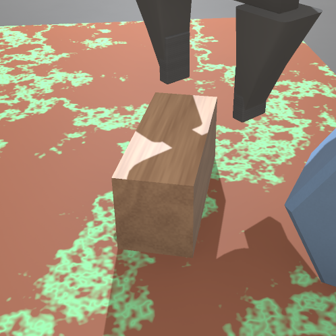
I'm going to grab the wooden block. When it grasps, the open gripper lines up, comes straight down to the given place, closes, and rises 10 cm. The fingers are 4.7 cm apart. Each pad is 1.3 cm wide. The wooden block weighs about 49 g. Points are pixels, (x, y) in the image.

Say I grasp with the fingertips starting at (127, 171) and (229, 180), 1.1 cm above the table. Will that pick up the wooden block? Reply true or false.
true
